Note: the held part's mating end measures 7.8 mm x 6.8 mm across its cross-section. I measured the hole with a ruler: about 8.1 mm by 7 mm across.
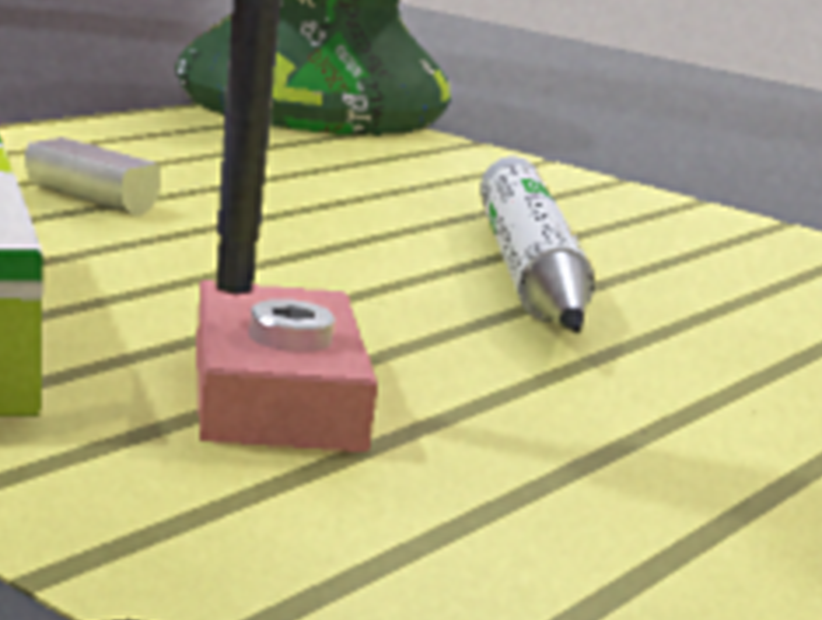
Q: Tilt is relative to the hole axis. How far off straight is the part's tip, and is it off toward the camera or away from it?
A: 3.8°, away from the camera
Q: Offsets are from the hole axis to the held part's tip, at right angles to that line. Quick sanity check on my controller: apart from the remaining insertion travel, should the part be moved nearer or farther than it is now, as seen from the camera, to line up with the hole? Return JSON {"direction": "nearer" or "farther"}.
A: {"direction": "nearer"}
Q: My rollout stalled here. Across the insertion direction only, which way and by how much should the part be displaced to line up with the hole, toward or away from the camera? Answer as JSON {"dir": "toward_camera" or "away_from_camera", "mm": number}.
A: {"dir": "toward_camera", "mm": 6.2}
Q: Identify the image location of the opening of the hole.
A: [293, 312]
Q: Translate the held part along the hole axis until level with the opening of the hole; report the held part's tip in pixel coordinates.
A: [233, 295]
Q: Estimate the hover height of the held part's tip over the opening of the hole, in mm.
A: 1.2 mm
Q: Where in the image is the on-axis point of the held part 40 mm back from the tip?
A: [252, 54]
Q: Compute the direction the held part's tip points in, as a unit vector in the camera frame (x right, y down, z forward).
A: [-0.09, 0.83, 0.56]
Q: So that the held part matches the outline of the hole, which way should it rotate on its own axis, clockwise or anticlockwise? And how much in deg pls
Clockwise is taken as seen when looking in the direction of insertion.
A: Unclear from this view: somewhere between 31.0° clockwise and 7.0° anticlockwise. I'd look again from closer, or from another side.
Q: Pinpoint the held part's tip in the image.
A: [234, 288]
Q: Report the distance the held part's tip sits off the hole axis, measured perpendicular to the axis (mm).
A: 12.5 mm
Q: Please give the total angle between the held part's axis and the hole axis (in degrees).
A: 3.8°
